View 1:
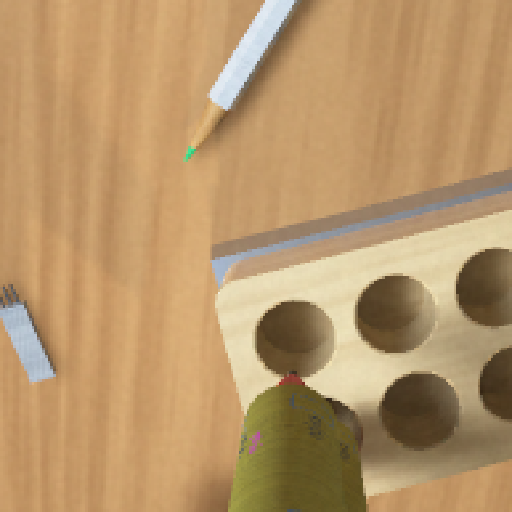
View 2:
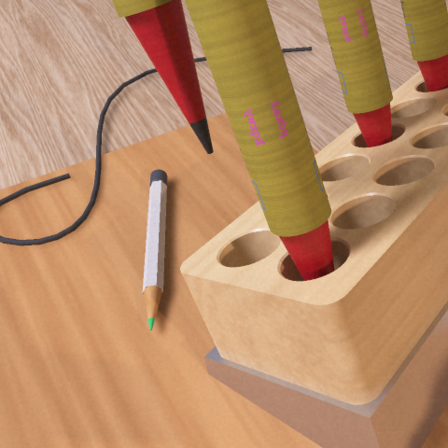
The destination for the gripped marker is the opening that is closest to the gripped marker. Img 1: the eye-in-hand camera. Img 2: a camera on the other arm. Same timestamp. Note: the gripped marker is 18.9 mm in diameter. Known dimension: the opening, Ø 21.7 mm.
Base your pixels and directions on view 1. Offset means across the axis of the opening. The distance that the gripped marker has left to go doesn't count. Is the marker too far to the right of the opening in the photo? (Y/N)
N
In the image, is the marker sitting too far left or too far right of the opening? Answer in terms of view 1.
Left
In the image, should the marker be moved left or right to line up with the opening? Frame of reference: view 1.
Right
